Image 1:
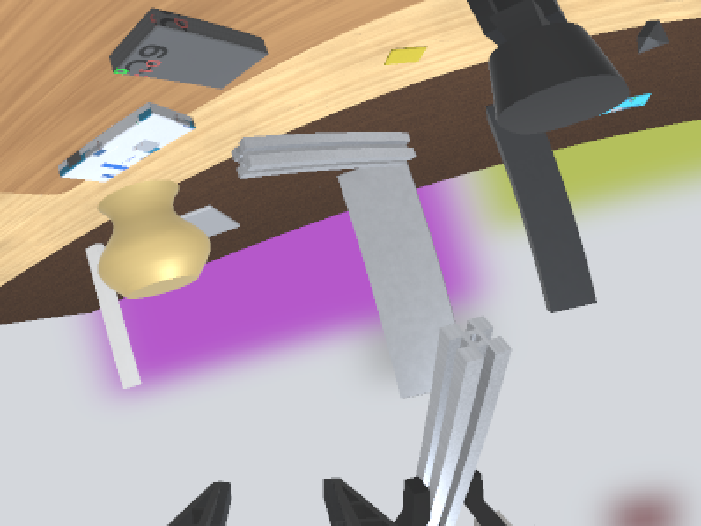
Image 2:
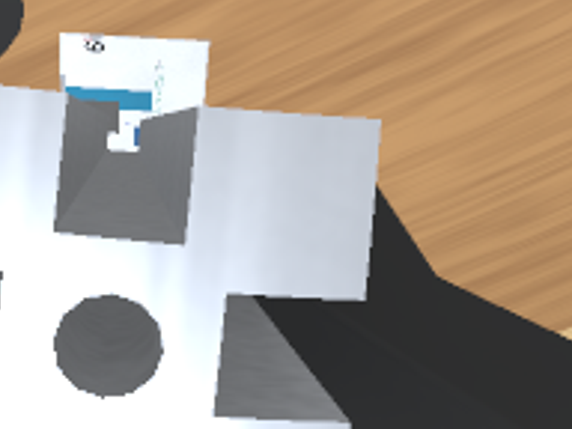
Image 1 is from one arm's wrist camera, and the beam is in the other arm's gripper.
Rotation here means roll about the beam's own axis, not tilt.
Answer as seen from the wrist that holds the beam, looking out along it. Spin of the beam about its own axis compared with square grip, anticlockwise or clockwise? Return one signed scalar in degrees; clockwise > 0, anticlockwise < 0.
+4
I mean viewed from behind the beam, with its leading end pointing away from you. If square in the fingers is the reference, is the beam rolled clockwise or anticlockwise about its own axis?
clockwise
